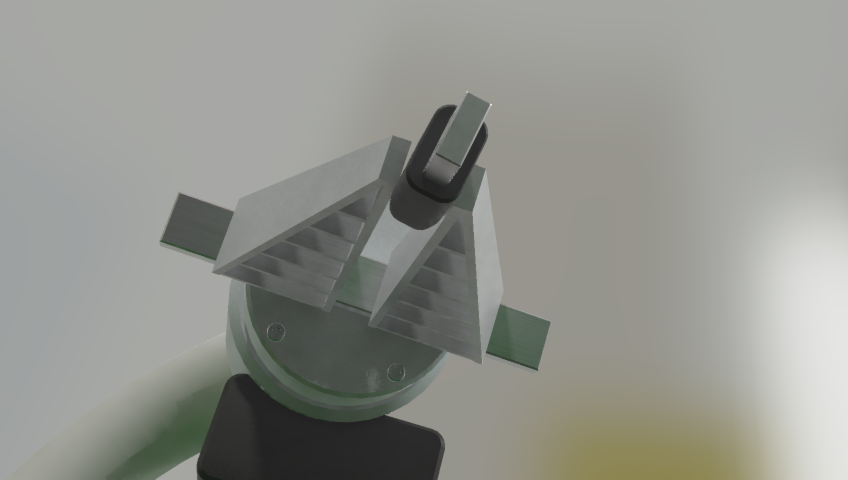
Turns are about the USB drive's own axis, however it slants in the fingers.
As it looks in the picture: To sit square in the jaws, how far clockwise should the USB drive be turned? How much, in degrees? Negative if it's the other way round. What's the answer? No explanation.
-8
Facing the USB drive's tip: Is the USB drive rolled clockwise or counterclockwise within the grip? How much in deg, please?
8° clockwise
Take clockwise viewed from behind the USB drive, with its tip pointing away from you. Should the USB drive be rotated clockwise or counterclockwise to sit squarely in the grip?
clockwise
